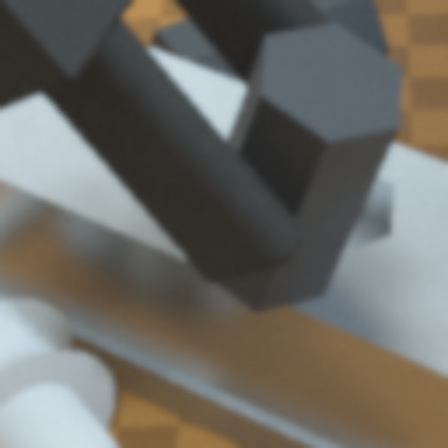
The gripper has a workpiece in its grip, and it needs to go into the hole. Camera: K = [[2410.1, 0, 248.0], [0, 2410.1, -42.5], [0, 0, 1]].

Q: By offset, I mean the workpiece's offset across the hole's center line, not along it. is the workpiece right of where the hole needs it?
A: no

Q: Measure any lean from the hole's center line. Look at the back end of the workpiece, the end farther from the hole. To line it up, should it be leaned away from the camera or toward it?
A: Away

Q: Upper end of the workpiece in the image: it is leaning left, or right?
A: right

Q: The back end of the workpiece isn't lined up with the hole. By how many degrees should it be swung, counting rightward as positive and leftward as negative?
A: -17°

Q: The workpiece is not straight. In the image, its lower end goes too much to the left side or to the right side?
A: left

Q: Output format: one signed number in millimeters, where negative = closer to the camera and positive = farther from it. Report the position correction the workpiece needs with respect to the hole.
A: 12.6

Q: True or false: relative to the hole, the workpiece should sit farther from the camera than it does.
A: True

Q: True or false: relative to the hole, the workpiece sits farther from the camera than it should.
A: False
